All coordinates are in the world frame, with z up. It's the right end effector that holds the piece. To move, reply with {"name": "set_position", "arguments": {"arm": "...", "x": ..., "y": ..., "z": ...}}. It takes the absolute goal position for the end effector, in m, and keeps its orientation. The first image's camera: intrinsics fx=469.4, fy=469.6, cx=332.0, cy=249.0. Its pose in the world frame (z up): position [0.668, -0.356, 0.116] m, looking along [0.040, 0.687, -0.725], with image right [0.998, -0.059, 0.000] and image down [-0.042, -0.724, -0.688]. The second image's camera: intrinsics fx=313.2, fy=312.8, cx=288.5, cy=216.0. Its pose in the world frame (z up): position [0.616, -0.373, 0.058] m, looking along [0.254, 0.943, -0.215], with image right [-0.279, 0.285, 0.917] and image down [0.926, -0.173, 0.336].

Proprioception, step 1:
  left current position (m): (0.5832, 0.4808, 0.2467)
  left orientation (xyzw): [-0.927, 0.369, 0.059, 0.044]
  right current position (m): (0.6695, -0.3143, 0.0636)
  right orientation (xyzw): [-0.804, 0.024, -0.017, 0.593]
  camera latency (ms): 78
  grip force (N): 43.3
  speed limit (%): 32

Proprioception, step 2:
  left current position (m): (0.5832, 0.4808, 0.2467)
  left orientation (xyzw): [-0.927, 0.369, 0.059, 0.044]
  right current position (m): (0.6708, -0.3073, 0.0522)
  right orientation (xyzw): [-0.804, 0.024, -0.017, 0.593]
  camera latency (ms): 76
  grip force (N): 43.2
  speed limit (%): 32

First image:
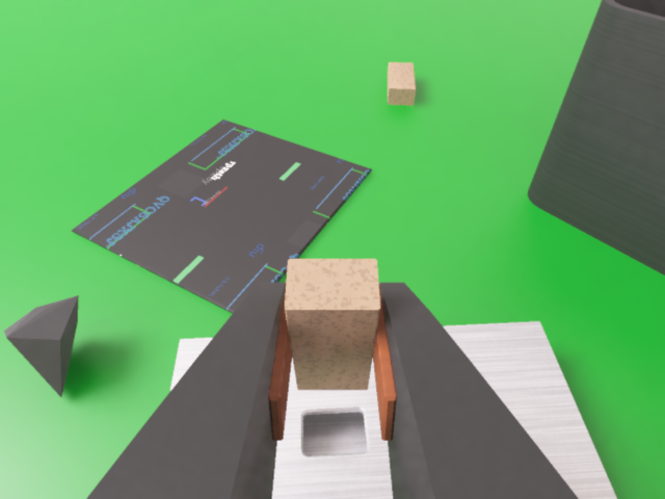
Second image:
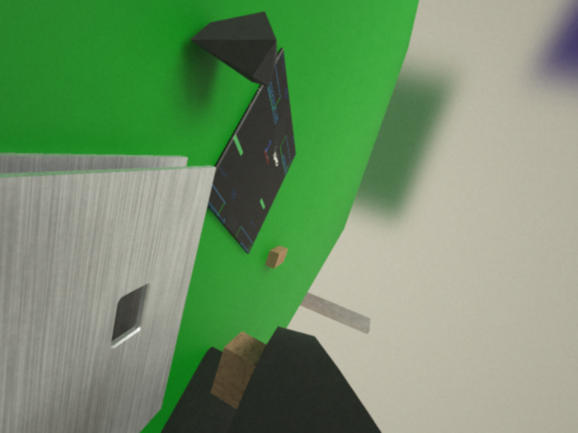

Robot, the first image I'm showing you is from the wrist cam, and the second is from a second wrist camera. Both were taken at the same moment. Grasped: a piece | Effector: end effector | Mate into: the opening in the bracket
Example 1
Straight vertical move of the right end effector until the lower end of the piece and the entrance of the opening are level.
{"name": "set_position", "arguments": {"arm": "right", "x": 0.6708, "y": -0.3073, "z": 0.0243}}
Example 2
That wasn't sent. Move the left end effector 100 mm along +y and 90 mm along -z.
{"name": "set_position", "arguments": {"arm": "left", "x": 0.5832, "y": 0.5808, "z": 0.1567}}
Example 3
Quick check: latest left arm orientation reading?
[-0.927, 0.369, 0.059, 0.044]
